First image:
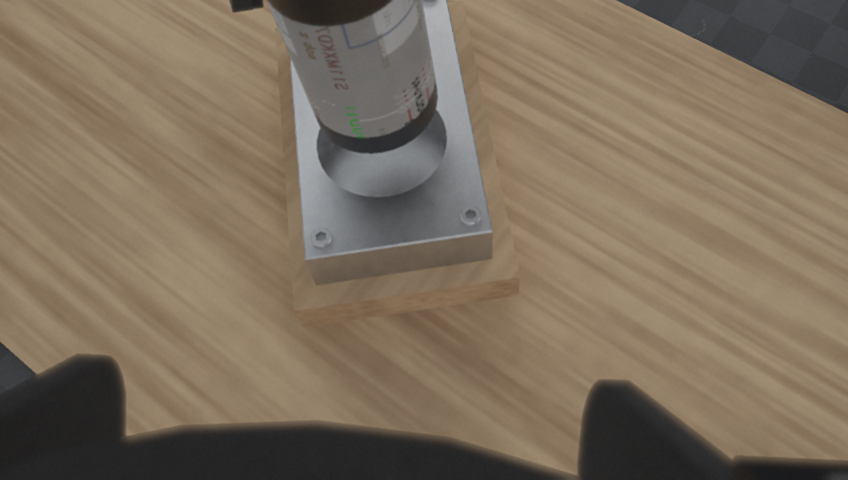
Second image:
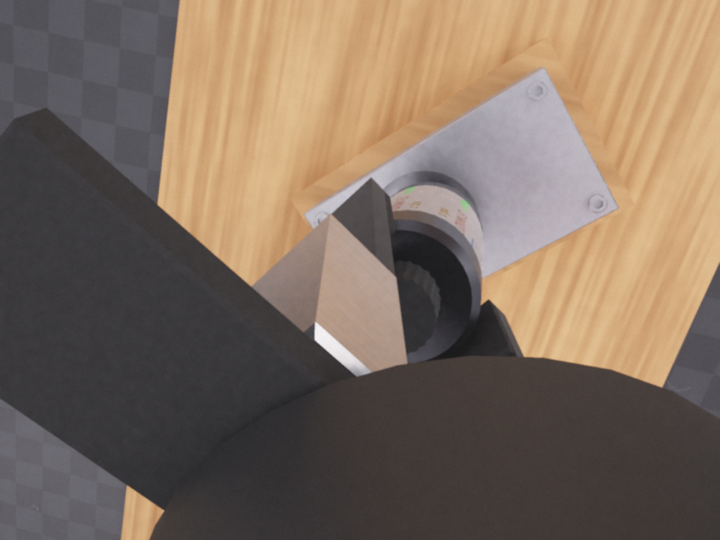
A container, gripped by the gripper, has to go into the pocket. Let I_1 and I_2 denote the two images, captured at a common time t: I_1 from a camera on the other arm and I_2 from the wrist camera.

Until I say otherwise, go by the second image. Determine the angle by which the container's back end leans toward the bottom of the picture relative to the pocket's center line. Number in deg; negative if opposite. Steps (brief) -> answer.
Leading end at (428, 234)
50 mm back along its center line: (411, 274)
If it were straight, that would be at (419, 282)
The difference has a component of 7.4 px toward the top of the picture
At about 3.64 px/mm, that's 7.4 / 3.64 = 2.0 mm
Its back end leans asin(2.0 / 50) = 2° that way, so its leading end points toward the bottom of the picture
Final answer: -2
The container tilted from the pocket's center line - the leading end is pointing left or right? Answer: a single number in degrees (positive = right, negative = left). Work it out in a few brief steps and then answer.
Leading end at (428, 234)
50 mm back along its center line: (411, 274)
If it were straight, that would be at (419, 282)
The difference has a component of 8.5 px left
At about 3.86 px/mm, that's 8.5 / 3.86 = 2.2 mm
Its back end leans asin(2.2 / 50) = 3° that way, so its leading end points right
Final answer: 3
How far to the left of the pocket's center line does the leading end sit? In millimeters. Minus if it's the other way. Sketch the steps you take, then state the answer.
Leading end at (428, 234), pocket at (423, 226)
Gap along the axis ≈ 14.7 mm
Pushed straight in, it lands at (430, 224)
Its miss has a component of 6.7 px right
Scale that way ≈ 2.77 px/mm
Offset = 6.7 / 2.77 = 2.4 mm
Final answer: -2.4
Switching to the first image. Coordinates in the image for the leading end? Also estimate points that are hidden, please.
(377, 104)
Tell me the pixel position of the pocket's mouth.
(381, 140)
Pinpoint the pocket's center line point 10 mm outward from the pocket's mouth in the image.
(377, 121)
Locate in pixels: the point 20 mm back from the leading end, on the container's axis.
(364, 61)
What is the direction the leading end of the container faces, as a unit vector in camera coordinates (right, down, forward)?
[0.12, 0.43, 0.89]
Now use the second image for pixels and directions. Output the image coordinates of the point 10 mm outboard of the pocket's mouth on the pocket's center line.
(422, 233)
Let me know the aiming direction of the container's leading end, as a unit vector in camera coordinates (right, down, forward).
[0.20, -0.27, 0.94]
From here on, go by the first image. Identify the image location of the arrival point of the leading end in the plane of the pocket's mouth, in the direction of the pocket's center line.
(382, 133)
